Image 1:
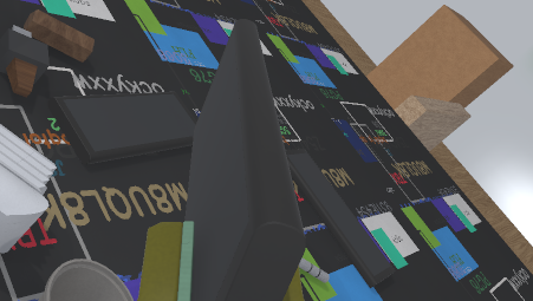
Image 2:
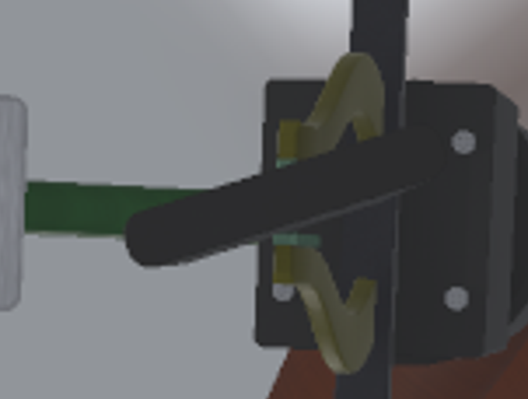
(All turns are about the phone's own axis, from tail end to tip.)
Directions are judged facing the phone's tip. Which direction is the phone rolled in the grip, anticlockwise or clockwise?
anticlockwise
